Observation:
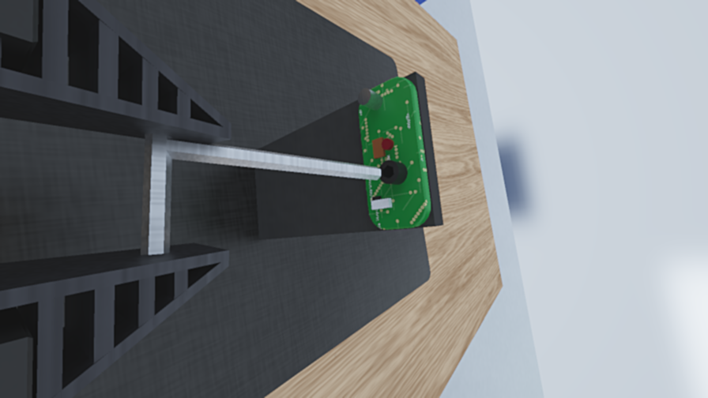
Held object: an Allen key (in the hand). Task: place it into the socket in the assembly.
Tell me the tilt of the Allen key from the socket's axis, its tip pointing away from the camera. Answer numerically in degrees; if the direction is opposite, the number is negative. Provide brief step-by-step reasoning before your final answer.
Tip at x=377, y=173
50 mm back along its center line: x=239, y=156
If it were straight, that would be at x=254, y=156
The difference has a component of 17.7 px farther from the camera
At about 1.96 px/mm, that's 17.7 / 1.96 = 9.0 mm
Its rear end leans asin(9.0 / 50) = 10° that way, so its tip points closer to the camera
Final answer: -10

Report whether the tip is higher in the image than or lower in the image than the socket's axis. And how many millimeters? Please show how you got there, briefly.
Tip at x=377, y=173, socket at x=388, y=172
Gap along the axis ≈ 7.8 mm
Pushed straight in, it lands at x=388, y=175
Its miss has a component of 3.2 px down in the image
Scale that way ≈ 2.5 px/mm
Offset = 3.2 / 2.5 = 1.3 mm
Final answer: lower, 1.3 mm

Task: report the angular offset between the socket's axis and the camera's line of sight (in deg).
34°

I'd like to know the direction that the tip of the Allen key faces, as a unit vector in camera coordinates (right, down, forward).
[0.78, 0.03, 0.63]
